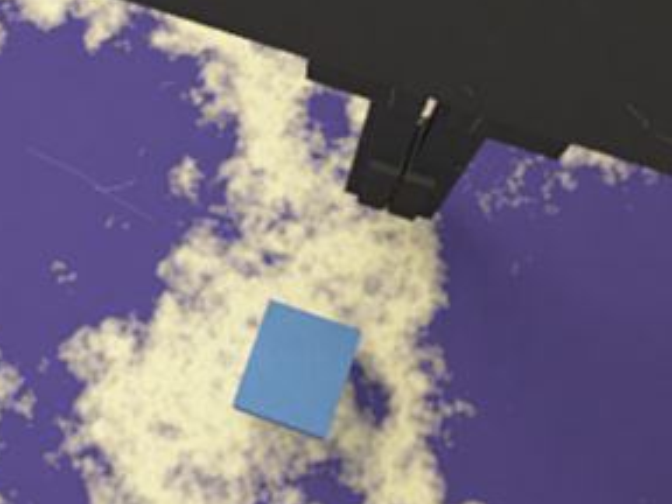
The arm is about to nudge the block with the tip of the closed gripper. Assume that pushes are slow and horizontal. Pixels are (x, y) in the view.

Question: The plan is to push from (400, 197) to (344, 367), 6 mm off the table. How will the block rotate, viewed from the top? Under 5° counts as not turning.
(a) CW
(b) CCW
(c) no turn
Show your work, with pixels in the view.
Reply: In the view, it goes mostly down.
The center of mass is at (296, 370).
The push's line passes right of the center of mass.
Pushing down, right of the center of mass, turns it clockwise.
Answer: a
